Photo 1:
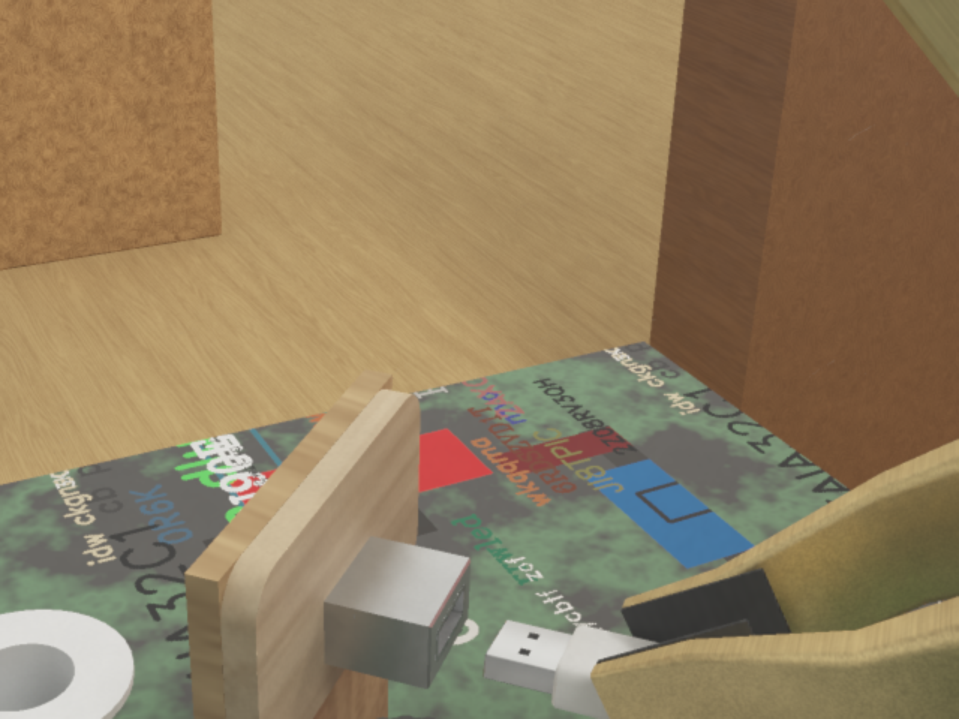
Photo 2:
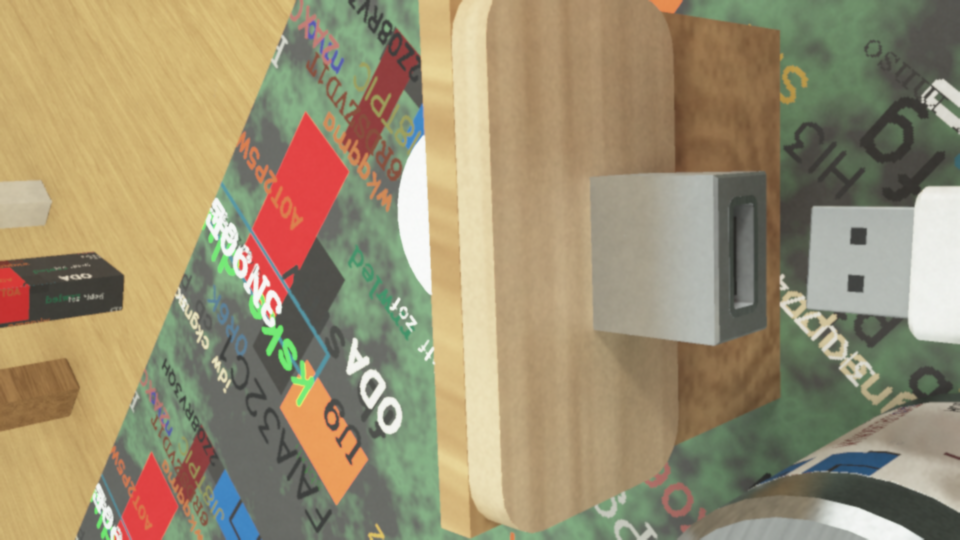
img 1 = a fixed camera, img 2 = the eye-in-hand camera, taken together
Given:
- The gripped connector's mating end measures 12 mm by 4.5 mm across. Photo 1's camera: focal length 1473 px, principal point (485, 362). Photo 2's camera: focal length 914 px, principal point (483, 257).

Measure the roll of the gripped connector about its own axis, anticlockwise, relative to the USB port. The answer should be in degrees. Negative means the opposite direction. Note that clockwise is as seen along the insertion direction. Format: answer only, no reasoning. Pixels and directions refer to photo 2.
-7.2
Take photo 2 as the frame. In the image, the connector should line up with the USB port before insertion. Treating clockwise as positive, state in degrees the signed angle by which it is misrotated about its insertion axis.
+7.2°
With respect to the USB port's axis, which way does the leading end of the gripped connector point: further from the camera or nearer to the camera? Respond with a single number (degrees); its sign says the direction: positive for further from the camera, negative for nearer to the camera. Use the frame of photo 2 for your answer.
0.0
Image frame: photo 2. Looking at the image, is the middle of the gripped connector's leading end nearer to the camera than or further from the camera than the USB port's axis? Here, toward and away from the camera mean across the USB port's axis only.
Further
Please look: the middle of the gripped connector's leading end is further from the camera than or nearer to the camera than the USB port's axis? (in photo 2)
Further
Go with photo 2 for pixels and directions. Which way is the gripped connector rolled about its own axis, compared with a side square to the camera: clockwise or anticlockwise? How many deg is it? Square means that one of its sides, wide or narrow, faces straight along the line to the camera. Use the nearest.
0.0°
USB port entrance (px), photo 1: (450, 622)
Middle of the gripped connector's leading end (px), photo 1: (494, 648)
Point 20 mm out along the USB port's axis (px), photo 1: (568, 650)
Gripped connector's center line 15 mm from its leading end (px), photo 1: (583, 669)
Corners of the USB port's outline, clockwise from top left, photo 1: (463, 589), (462, 613), (437, 657), (438, 632)
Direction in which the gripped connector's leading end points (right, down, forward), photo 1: [-0.95, -0.18, 0.26]
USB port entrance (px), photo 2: (743, 255)
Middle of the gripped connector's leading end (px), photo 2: (816, 257)
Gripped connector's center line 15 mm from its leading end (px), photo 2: (953, 264)
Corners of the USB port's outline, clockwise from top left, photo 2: (732, 205), (753, 203), (753, 303), (733, 309)
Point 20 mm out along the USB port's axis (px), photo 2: (916, 264)
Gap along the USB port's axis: 7.7 mm
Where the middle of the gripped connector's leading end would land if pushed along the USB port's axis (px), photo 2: (755, 254)
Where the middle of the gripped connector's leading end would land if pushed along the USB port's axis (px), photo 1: (449, 637)
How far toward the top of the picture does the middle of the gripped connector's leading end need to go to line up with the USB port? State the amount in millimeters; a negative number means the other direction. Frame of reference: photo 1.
2.4
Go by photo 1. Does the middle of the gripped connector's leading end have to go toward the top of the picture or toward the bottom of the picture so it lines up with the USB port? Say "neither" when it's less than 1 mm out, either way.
Up
